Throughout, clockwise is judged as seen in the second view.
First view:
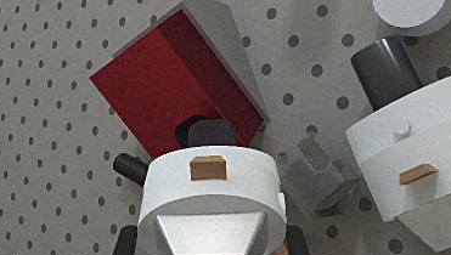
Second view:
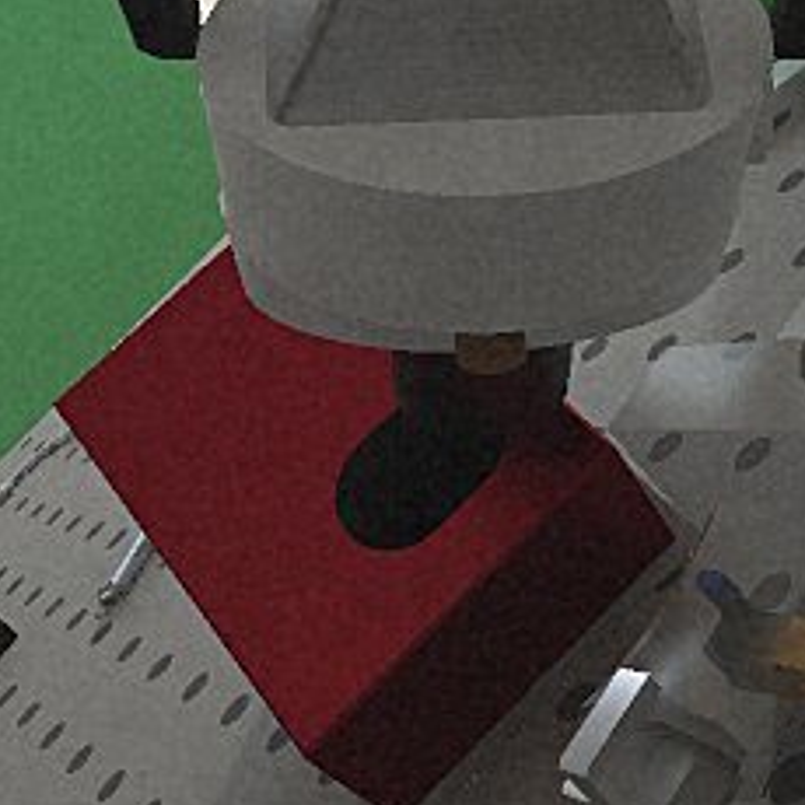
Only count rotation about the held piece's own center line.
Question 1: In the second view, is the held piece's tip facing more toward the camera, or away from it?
away
